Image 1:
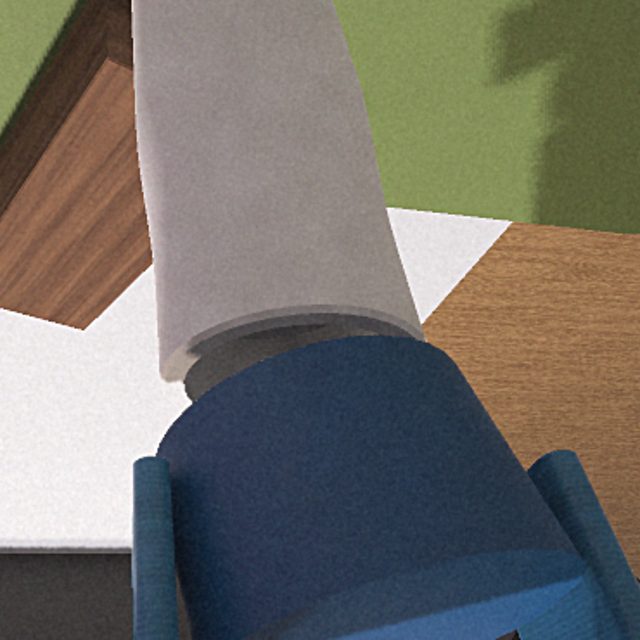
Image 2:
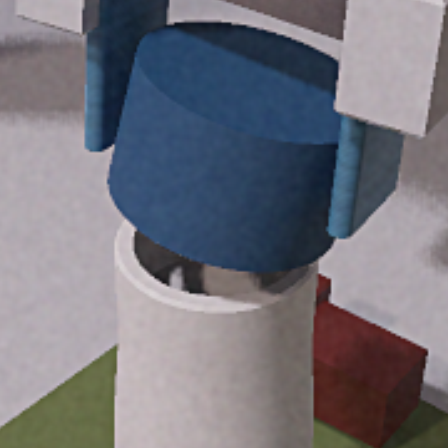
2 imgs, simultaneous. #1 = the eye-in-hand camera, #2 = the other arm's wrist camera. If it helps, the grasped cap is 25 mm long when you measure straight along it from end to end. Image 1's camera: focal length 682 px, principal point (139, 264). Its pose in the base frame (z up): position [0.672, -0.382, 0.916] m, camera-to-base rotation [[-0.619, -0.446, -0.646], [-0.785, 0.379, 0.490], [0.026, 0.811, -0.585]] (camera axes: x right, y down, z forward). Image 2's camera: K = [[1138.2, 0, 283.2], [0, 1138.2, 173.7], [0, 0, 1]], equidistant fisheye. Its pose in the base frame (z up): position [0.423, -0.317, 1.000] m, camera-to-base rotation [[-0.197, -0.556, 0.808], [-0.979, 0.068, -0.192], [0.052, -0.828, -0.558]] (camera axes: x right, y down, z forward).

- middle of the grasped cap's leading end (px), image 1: (306, 435)
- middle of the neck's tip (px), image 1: (291, 379)
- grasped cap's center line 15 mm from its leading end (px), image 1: (351, 543)
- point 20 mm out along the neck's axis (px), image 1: (316, 522)
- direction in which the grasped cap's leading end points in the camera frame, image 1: [-0.19, -0.69, 0.70]
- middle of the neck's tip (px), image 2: (217, 241)
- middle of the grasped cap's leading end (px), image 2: (223, 201)
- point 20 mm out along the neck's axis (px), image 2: (219, 150)
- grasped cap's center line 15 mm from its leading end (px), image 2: (244, 129)
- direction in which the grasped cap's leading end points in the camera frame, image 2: [-0.27, 0.83, 0.48]
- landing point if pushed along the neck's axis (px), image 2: (222, 240)
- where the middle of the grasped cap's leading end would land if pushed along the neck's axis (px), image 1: (296, 376)
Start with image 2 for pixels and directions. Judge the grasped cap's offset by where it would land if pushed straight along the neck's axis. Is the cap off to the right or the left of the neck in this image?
The right
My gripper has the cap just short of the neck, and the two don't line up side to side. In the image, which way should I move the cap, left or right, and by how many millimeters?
Left, 0.9 mm
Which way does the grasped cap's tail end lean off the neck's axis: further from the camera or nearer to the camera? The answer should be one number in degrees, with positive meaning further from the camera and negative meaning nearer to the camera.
+4
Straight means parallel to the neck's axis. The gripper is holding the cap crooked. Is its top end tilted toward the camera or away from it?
away
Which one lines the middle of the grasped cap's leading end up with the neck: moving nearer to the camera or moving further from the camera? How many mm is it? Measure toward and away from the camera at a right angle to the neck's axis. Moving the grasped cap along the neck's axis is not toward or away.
0.5 mm nearer
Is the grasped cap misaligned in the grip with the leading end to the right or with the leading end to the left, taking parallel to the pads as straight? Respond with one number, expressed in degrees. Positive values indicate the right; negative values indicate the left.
-10
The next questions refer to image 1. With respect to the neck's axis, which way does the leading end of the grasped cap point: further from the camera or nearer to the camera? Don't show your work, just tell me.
further
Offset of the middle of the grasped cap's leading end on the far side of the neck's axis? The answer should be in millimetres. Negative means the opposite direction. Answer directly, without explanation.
-0.8
